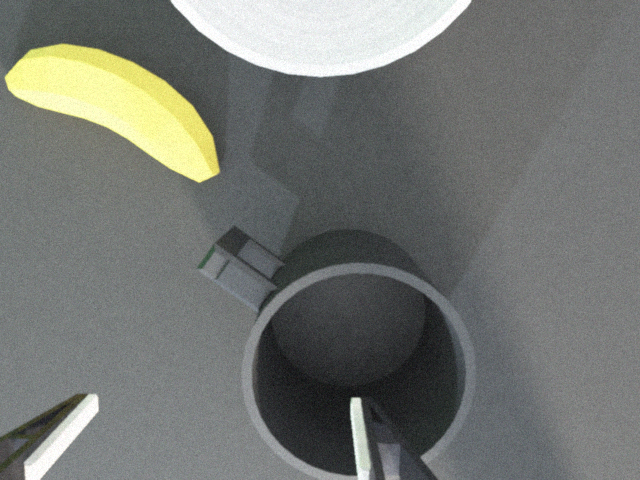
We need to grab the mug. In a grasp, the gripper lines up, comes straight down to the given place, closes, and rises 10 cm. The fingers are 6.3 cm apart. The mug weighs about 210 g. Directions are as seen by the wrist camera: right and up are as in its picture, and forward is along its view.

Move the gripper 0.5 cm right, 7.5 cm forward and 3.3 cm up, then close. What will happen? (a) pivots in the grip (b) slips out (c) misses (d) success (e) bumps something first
e

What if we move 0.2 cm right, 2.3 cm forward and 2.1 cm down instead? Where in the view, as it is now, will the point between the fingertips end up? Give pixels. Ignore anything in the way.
(246, 453)

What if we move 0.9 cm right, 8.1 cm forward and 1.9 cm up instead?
(282, 294)
